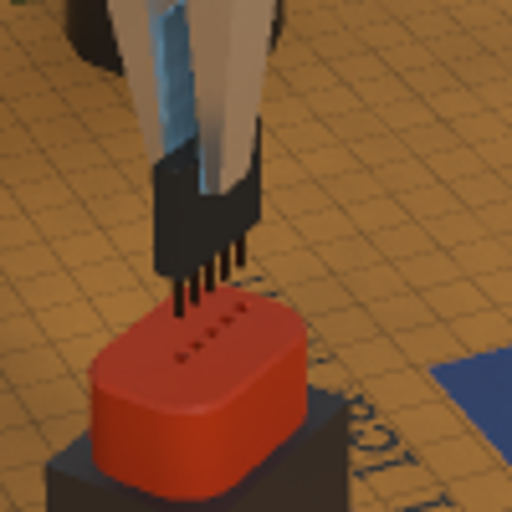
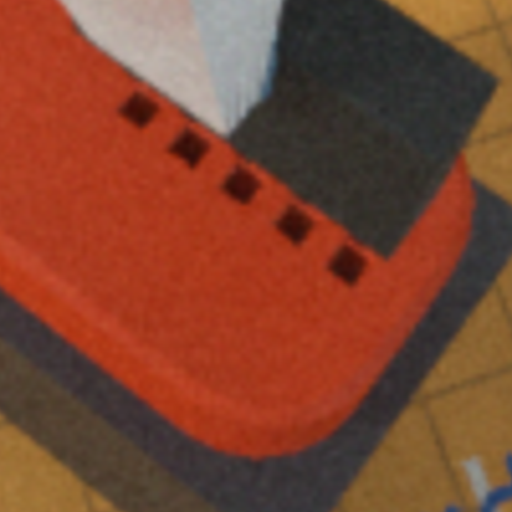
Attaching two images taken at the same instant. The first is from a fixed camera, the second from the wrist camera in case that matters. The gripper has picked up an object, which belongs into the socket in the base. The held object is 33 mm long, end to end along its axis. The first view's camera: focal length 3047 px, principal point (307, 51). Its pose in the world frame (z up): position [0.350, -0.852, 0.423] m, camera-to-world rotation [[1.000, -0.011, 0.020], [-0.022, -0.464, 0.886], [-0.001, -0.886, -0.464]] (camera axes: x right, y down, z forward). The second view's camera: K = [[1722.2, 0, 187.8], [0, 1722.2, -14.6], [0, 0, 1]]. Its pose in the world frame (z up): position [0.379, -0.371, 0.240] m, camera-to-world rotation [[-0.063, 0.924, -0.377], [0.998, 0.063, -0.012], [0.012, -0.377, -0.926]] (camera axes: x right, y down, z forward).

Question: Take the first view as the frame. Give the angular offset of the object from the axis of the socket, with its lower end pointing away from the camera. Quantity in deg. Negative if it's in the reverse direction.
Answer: 0
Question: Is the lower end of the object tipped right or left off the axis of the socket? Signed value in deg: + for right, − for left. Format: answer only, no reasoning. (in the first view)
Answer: 0
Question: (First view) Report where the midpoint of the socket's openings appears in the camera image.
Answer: (210, 331)
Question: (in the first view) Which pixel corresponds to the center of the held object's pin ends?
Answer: (210, 291)
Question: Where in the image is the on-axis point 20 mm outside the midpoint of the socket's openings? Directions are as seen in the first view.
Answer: (209, 240)
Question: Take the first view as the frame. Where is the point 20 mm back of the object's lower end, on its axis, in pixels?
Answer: (208, 199)
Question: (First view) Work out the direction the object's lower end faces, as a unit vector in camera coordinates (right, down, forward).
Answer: [0.00, 0.89, 0.46]
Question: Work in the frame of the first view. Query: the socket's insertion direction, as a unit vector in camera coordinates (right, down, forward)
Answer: [0.00, 0.89, 0.46]
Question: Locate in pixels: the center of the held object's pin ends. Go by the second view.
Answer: (247, 151)
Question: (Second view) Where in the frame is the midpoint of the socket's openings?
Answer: (242, 184)
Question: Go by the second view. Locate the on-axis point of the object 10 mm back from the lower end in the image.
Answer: (254, 108)
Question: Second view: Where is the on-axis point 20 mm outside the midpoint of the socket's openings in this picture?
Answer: (255, 103)
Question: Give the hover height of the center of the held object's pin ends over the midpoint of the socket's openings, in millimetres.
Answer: 8.9 mm
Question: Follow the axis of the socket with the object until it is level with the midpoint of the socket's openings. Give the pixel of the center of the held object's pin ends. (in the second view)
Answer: (242, 184)
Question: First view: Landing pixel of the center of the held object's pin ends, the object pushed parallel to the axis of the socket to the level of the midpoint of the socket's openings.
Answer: (210, 331)
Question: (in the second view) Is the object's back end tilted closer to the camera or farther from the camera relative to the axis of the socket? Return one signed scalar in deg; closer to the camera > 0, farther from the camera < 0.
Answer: 0
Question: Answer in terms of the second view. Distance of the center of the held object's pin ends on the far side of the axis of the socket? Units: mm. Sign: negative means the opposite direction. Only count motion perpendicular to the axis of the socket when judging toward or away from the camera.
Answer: 0.0
